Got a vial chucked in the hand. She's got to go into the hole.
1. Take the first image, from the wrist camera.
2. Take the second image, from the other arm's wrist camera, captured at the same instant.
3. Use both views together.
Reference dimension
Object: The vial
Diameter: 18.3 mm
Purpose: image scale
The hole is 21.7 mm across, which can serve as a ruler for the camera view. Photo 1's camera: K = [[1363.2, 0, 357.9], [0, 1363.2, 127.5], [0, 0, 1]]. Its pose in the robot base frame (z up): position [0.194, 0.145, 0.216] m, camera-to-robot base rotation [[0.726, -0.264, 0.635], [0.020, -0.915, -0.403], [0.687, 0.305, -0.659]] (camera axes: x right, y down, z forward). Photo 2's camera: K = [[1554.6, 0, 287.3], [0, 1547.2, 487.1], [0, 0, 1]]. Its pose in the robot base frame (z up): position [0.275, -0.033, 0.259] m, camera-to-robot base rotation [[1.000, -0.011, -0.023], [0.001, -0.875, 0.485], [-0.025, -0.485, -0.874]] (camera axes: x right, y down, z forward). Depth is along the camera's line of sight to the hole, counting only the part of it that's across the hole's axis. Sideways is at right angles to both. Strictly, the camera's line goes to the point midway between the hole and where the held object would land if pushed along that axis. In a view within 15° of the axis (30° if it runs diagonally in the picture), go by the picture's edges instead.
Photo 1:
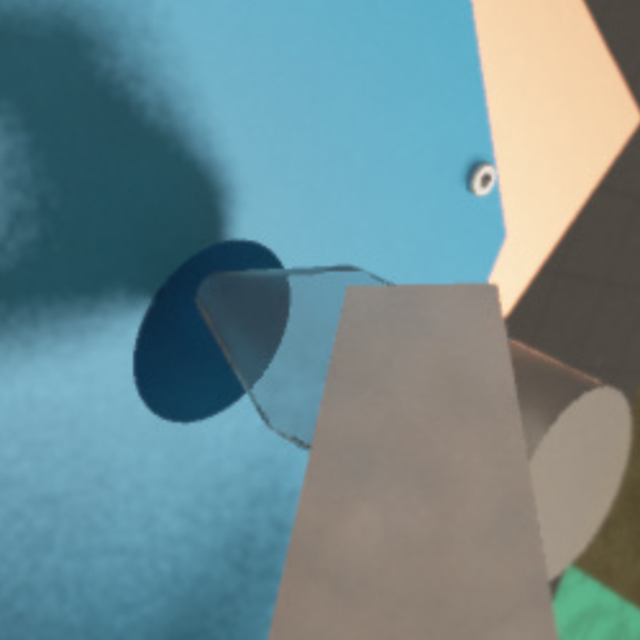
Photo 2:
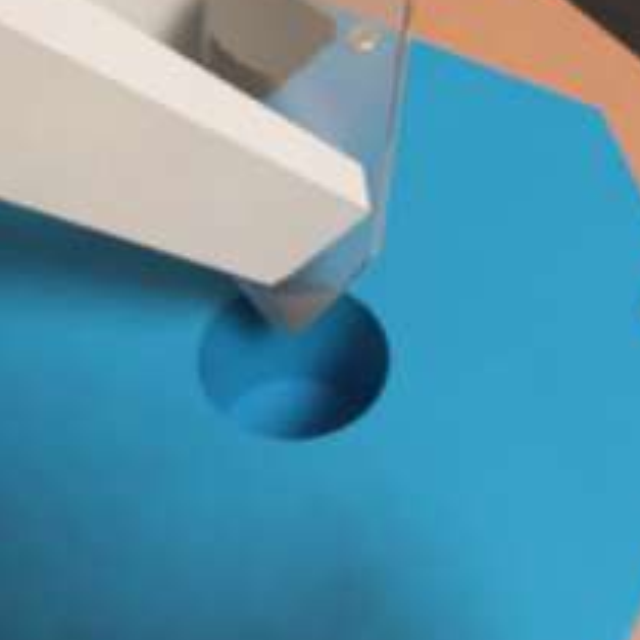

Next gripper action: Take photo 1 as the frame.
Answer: Tilt the vial's rear end 3° toward the bottom of the picture, pivoting on its leading end. Shift the vial 0.34 cm toward the bottom of the picture and 0.41 cm to the far side. Then slide it straight in.
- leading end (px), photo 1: (212, 292)
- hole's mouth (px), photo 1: (215, 332)
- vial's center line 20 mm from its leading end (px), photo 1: (347, 365)
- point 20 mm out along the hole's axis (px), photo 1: (339, 413)
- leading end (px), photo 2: (289, 317)
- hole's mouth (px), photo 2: (293, 357)
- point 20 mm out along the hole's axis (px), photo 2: (289, 247)
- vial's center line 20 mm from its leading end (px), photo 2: (296, 203)
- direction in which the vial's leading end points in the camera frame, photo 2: [-0.03, 0.49, 0.87]
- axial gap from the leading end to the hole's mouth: 0.03 cm
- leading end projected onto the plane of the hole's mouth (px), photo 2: (289, 319)
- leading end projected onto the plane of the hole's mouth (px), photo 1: (211, 291)
